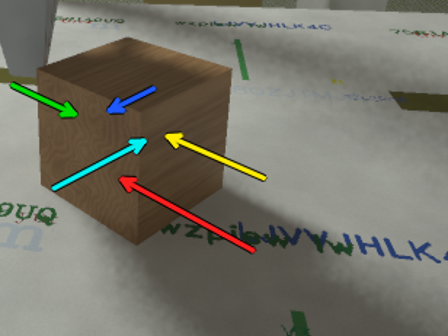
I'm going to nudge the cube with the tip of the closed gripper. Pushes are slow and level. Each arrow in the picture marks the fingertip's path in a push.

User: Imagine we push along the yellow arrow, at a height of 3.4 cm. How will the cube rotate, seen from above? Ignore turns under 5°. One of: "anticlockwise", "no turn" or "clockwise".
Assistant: no turn
